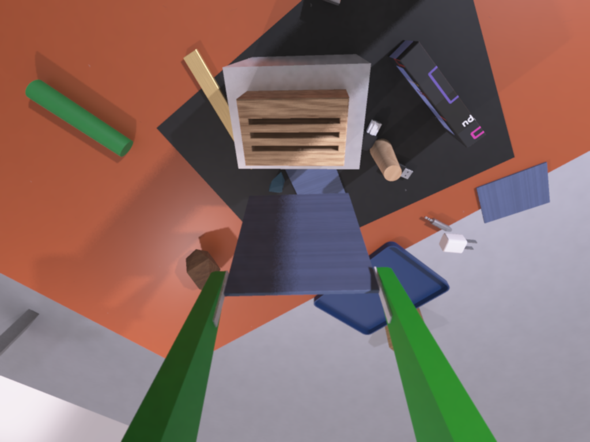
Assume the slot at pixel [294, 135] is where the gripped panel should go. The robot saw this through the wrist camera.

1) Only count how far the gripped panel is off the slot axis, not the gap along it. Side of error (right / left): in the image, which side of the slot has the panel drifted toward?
Right
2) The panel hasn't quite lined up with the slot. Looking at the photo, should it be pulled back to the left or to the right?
It should be pulled back to the left.
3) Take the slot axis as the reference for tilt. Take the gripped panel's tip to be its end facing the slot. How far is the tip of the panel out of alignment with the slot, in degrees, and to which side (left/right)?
5 degrees, left
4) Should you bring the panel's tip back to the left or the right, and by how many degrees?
The right, 5°
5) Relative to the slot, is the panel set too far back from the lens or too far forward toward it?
Too far back from the lens, 23.0 mm.
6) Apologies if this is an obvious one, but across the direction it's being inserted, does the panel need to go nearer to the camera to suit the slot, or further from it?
nearer
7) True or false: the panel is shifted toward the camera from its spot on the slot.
False
